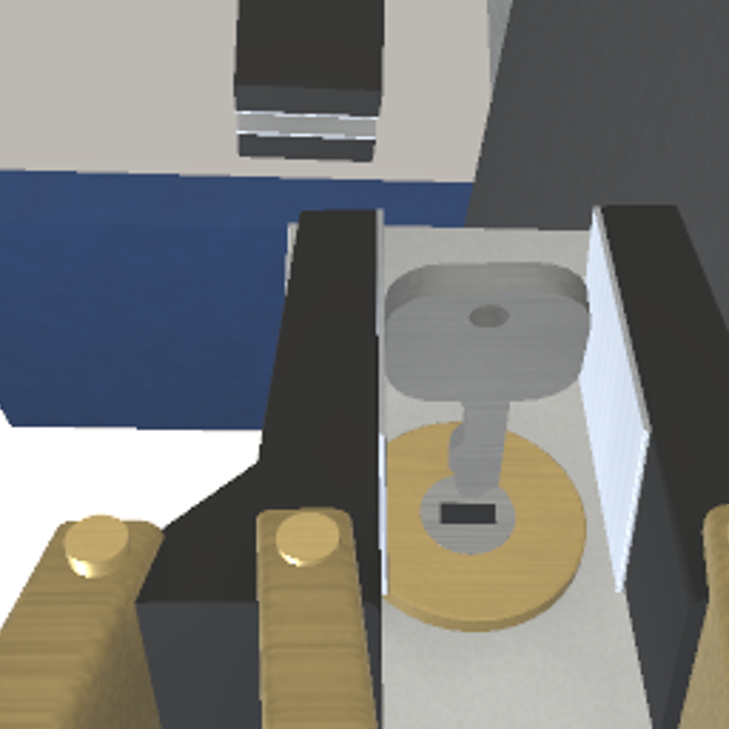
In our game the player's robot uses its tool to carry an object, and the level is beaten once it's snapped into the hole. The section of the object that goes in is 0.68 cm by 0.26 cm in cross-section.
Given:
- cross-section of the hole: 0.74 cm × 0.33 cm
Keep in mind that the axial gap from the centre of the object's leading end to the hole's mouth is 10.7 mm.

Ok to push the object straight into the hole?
Not yet. Tilt the object's back end 9 deg to the far side, pivoting on its leading end. Move the object 3 mm to the far side. Then push it straight in.

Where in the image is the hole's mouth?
(467,513)

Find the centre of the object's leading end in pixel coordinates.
(469,487)

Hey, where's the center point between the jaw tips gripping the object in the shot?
(484,289)

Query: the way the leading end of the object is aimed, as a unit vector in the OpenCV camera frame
[0.02, 0.56, 0.83]

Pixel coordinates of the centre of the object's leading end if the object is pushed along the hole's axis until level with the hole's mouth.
(461,534)

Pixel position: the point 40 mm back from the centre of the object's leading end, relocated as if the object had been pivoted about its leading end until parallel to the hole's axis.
(508,260)
